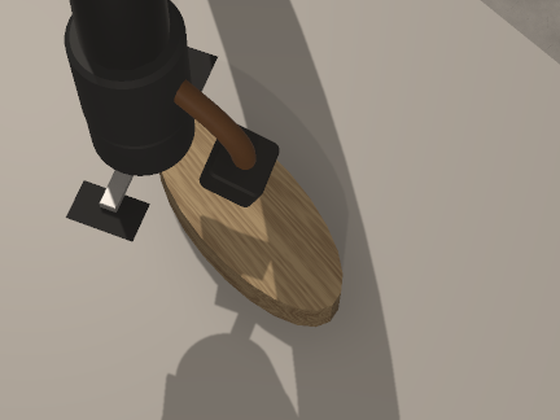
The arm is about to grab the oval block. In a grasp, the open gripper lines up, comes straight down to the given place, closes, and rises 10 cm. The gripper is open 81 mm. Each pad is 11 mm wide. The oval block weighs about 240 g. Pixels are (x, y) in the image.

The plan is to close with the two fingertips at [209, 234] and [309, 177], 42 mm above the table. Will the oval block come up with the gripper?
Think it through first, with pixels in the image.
Way in: clear.
Between the pads: nothing. They close 7 mm short of it.
Answer: No.
